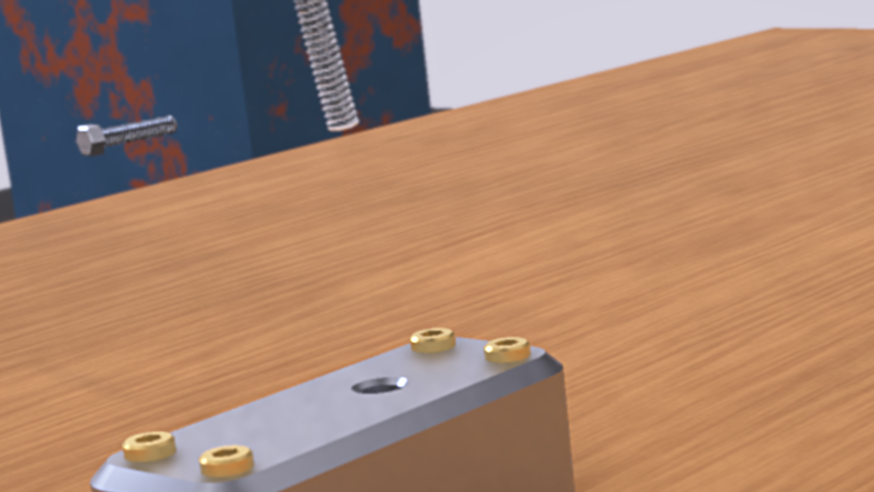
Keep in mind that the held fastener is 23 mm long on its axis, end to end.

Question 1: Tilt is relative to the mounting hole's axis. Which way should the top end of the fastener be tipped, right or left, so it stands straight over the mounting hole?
It should be tipped right.
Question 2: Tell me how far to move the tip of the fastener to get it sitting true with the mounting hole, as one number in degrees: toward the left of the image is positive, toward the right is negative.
8°
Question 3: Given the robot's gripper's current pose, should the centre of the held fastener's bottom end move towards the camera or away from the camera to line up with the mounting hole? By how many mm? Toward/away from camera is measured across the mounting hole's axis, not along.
towards, 0.7 mm
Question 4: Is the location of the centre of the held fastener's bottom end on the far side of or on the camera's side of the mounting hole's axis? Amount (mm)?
far side, 0.7 mm
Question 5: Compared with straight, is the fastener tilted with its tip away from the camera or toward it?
It's tilted with its tip away from the camera.
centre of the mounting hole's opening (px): (379, 385)
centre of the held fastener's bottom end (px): (343, 125)
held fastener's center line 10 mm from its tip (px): (315, 21)
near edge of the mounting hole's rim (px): (380, 391)
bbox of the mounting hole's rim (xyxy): [357, 378, 402, 392]
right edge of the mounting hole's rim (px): (402, 382)
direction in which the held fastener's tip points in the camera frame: [0.19, 0.90, 0.40]
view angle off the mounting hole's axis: 75°
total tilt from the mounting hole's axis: 10°
